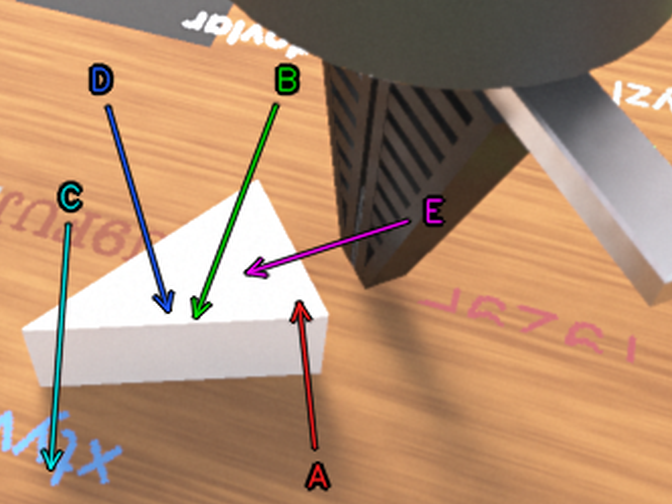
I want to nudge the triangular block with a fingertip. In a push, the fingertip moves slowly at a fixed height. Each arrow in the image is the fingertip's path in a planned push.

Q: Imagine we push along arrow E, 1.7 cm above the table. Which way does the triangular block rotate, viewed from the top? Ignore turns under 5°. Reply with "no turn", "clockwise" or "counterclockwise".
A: no turn
